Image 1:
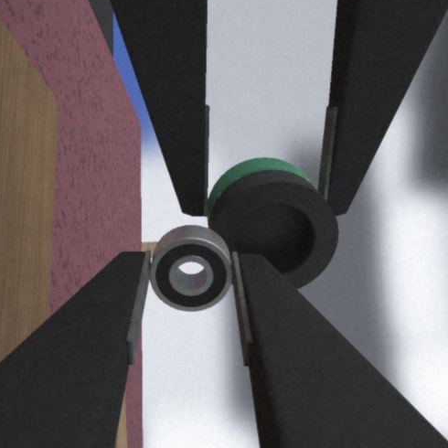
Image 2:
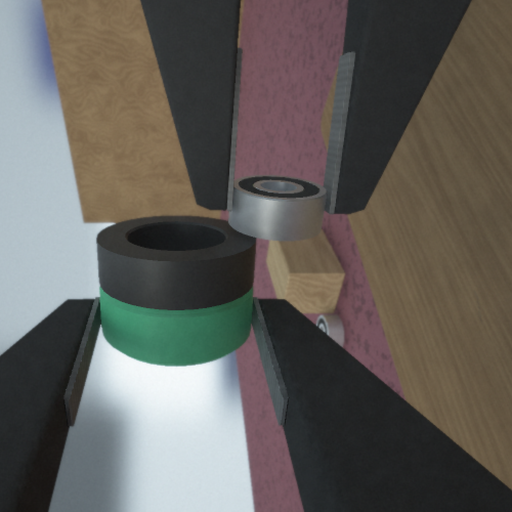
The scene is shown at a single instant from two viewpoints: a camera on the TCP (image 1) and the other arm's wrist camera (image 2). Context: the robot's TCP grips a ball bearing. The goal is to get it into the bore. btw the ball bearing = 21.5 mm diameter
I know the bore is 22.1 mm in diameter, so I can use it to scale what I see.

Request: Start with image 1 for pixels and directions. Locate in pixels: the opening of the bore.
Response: [274, 242]

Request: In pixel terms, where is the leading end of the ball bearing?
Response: [191, 260]

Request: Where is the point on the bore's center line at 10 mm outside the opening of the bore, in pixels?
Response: [282, 260]

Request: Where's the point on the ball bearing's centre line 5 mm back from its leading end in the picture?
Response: [191, 269]

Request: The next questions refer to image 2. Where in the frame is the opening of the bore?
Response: [176, 234]

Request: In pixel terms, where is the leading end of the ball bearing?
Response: [273, 223]

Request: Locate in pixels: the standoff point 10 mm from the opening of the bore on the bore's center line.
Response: [176, 190]

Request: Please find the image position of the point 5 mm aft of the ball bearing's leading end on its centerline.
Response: [276, 203]

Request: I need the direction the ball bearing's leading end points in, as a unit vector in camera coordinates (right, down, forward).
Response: [-0.03, 0.91, 0.41]

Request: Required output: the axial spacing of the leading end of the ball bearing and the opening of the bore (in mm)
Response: 1 mm

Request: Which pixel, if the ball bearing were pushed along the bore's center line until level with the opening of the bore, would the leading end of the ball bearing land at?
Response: [273, 228]

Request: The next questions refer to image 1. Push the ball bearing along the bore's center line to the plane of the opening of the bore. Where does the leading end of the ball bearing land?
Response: [191, 258]

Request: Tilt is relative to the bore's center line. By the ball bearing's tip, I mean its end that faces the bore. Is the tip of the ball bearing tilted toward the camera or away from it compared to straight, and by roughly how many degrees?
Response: Away from the camera, 5°

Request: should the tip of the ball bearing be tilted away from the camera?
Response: no

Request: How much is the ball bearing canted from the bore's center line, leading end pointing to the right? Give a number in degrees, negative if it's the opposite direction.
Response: 0

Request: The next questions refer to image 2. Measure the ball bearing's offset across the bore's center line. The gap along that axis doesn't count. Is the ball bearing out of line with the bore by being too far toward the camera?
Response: No

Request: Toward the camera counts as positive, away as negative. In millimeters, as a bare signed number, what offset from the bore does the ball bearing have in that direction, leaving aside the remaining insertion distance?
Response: -8

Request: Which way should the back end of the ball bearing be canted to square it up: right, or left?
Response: It should be canted left.

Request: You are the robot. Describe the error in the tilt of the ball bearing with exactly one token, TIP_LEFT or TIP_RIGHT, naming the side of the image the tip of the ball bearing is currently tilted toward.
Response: TIP_LEFT

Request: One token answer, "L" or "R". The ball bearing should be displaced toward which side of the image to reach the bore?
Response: L

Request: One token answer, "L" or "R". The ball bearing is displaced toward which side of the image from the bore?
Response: R
